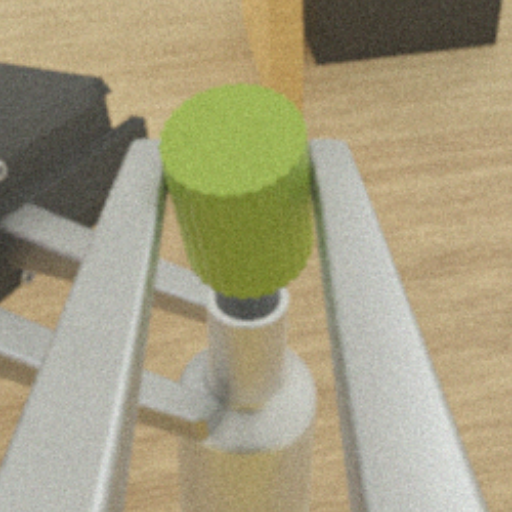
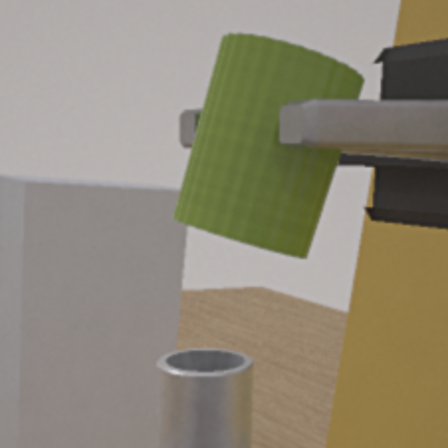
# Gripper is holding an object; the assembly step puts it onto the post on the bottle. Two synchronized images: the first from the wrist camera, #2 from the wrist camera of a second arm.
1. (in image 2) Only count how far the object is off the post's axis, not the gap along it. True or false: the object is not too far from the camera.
False
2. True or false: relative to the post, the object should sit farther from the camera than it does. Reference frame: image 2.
False
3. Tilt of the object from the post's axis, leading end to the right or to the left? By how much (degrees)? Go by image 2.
Left, 16 degrees
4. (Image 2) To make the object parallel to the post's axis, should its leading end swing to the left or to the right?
Right
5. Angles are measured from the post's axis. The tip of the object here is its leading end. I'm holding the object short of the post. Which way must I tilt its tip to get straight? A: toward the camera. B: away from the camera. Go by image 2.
B
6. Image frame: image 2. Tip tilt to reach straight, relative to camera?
3° away from the camera.
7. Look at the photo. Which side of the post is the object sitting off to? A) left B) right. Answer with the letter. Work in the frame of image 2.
B
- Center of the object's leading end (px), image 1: (249, 240)
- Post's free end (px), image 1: (247, 295)
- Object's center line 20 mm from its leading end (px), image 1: (236, 157)
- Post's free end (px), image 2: (205, 360)
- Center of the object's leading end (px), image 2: (239, 238)
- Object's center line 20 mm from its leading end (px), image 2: (282, 94)
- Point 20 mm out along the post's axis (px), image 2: (205, 220)
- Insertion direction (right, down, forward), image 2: [0.00, 0.95, 0.31]
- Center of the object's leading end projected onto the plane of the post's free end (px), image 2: (238, 354)
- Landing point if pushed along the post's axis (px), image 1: (248, 321)
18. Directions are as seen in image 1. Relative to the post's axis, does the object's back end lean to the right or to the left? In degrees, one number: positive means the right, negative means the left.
-6
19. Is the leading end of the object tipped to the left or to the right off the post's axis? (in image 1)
Right
